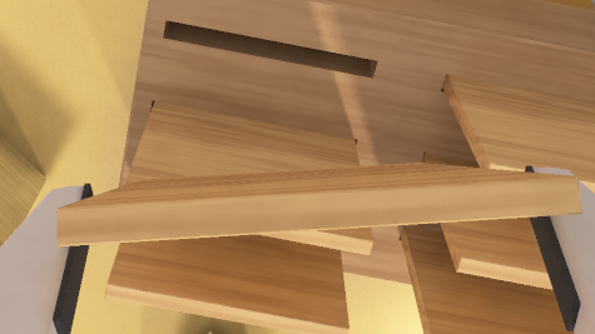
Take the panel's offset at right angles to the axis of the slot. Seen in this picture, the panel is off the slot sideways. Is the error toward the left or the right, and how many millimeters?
Toward the right, 3.3 mm
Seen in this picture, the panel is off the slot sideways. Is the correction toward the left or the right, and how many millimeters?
Toward the left, 3.3 mm
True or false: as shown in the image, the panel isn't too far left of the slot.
True
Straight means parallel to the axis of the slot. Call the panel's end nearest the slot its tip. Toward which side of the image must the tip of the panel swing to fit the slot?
Right
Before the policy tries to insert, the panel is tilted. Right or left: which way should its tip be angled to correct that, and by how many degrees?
Right, 2 degrees
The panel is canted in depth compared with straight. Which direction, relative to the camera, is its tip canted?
Away from the camera
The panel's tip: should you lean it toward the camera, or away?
toward
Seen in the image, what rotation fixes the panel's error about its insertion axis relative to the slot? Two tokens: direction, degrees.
clockwise 15
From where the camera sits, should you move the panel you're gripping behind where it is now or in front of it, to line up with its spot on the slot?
In front
